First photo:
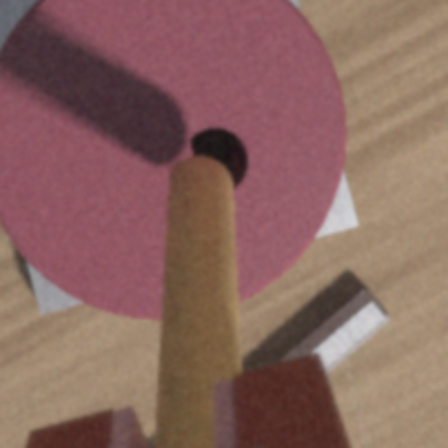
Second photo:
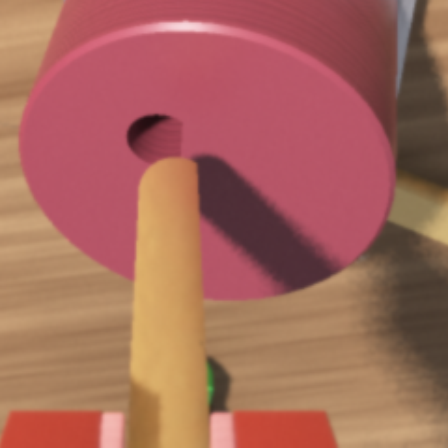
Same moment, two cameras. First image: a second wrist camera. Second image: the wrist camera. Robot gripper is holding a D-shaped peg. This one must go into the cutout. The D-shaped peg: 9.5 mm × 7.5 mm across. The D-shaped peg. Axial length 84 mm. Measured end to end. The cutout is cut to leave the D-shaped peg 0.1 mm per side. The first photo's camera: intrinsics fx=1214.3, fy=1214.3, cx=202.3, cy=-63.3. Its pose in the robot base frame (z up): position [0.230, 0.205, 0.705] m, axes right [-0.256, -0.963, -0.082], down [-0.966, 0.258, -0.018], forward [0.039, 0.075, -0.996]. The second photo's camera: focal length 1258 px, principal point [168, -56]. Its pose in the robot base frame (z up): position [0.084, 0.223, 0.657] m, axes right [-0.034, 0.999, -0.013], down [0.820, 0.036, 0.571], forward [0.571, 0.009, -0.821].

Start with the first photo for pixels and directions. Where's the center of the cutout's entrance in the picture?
[215, 161]
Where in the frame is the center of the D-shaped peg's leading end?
[197, 188]
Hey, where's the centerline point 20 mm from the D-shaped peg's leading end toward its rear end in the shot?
[196, 269]
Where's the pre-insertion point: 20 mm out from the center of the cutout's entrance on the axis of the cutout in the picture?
[225, 181]
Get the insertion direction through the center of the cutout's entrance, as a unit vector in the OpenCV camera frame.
[-0.06, 0.05, 1.00]
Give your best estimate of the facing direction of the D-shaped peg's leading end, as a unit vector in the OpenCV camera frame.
[0.00, -0.29, 0.96]
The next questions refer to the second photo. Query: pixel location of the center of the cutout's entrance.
[161, 140]
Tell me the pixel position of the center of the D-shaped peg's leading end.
[175, 190]
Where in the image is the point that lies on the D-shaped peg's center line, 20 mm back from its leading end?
[176, 273]
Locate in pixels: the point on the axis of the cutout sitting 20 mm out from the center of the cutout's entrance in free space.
[135, 251]
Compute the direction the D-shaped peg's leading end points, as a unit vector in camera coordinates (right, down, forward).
[0.00, -0.29, 0.96]
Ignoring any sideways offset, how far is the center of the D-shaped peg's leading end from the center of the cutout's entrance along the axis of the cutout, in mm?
10.2 mm
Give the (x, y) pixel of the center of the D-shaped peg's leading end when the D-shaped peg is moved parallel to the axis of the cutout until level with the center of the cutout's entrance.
[186, 136]
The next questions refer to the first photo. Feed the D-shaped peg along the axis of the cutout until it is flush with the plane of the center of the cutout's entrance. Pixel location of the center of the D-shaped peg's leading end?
[193, 177]
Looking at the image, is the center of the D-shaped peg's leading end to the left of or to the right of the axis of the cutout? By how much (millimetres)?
3.0 mm left
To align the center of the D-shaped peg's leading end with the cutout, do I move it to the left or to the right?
right
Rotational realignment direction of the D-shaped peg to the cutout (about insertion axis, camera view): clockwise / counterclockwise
clockwise
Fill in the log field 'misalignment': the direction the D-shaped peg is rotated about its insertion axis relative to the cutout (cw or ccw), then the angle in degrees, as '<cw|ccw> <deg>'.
ccw 3.4
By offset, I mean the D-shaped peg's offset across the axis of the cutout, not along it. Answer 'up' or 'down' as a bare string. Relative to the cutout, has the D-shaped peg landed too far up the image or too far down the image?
down
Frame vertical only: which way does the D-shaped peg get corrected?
Toward the top
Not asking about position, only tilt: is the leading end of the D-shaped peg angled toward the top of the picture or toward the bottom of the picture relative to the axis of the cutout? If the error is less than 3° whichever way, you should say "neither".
up
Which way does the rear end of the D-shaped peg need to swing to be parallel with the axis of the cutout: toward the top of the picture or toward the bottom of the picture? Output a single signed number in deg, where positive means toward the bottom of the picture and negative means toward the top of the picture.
-19.8
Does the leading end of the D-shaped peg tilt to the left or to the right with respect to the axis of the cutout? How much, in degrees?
3.0° right
